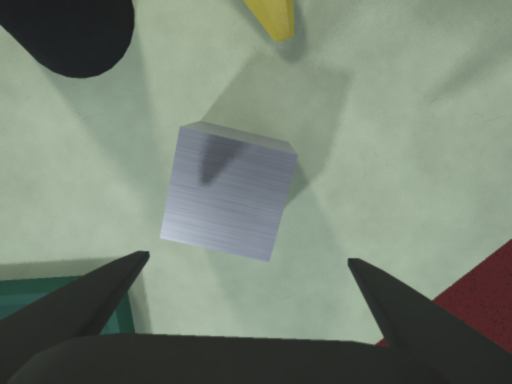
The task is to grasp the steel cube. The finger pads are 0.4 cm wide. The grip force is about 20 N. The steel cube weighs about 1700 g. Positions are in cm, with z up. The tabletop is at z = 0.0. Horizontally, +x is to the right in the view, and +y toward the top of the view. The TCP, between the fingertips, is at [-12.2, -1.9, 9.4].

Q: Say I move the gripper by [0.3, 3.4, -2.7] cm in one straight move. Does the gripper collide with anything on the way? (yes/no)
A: no

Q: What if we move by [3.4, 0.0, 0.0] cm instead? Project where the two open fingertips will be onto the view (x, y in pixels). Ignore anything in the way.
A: [229, 255] and [427, 261]

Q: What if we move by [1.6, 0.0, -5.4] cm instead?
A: [205, 215] and [351, 220]

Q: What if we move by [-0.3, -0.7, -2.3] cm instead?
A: [158, 249] and [328, 254]

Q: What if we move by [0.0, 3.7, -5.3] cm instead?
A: [174, 152] and [328, 157]
